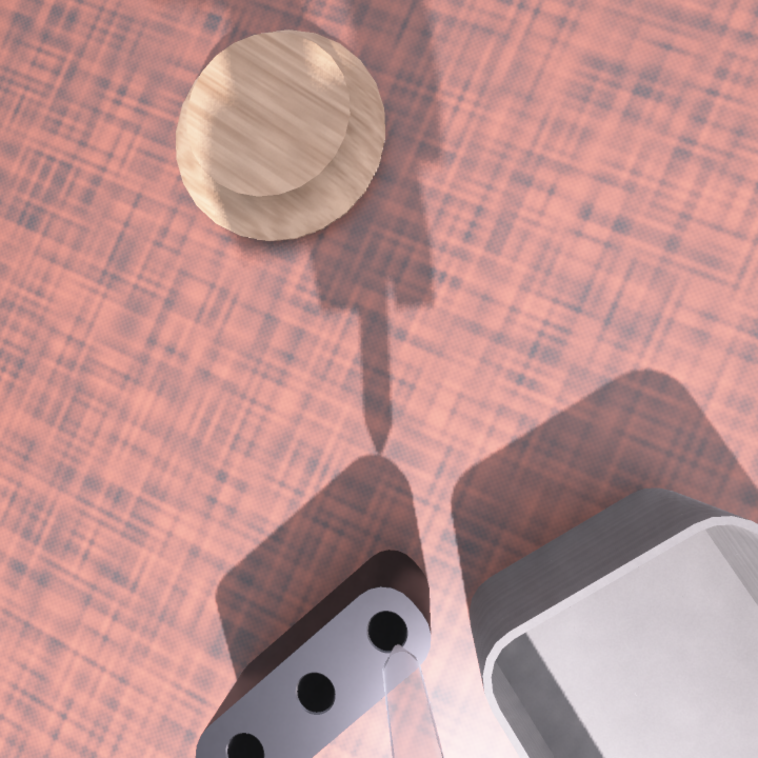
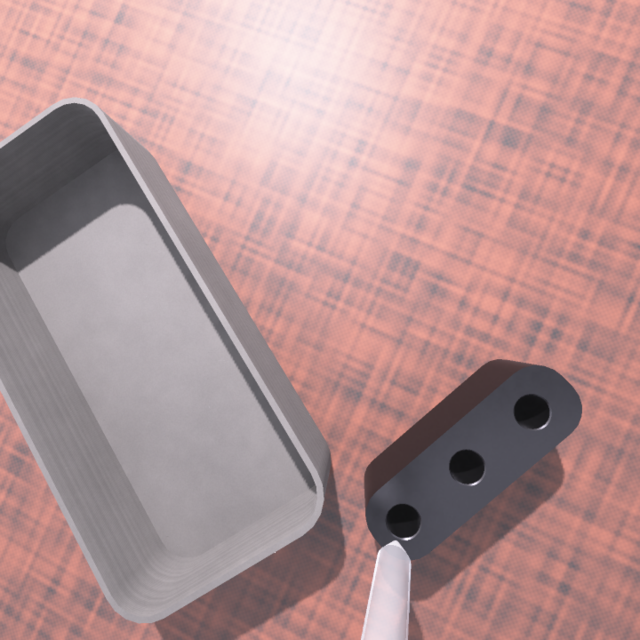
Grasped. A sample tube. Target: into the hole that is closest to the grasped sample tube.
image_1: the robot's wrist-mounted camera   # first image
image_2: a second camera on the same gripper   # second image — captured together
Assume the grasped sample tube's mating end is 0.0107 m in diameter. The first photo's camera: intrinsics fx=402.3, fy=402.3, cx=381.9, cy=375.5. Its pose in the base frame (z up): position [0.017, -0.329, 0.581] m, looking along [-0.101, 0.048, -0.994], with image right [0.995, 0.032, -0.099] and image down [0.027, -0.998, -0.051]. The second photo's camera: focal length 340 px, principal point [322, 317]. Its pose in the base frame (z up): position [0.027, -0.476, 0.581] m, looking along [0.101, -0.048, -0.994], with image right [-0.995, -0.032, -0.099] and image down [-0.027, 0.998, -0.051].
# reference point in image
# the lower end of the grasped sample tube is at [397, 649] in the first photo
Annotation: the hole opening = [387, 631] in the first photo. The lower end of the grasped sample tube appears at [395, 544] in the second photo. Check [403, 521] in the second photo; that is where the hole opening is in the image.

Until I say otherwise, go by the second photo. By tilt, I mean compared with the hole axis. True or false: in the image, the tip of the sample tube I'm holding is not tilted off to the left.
True
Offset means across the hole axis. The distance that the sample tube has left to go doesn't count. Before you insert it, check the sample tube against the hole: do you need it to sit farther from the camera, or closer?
Closer
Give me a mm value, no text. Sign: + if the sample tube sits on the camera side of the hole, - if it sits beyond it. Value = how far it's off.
-0.8
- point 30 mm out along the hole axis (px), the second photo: [417, 578]
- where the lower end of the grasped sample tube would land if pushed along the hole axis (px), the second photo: [392, 525]
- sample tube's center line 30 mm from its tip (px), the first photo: [413, 734]
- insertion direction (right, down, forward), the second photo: [0.10, 0.05, 0.99]
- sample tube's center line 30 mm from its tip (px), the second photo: [387, 612]
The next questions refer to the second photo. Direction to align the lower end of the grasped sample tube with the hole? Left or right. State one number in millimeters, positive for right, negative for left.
4.5
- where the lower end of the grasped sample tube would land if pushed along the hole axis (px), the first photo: [399, 627]
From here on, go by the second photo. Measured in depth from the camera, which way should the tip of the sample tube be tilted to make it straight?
Toward the camera
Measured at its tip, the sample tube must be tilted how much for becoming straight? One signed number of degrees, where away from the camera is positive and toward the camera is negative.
-2.5°
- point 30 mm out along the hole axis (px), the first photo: [376, 701]
